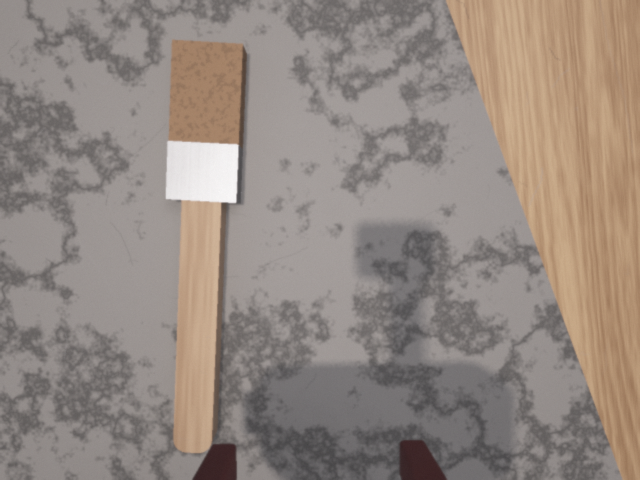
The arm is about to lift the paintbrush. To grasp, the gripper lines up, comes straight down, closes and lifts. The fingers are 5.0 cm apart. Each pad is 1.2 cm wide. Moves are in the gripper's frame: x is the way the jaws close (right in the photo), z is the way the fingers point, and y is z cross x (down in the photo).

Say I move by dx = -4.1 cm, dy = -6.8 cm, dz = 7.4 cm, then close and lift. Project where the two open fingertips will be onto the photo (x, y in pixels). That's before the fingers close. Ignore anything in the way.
(173, 232) and (280, 231)

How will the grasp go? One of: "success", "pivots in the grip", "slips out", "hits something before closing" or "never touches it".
success

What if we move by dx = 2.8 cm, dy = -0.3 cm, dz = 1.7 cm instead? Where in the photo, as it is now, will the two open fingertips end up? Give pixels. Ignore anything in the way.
(327, 424) and (470, 422)

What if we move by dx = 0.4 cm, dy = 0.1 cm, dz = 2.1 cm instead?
(258, 430) and (398, 428)
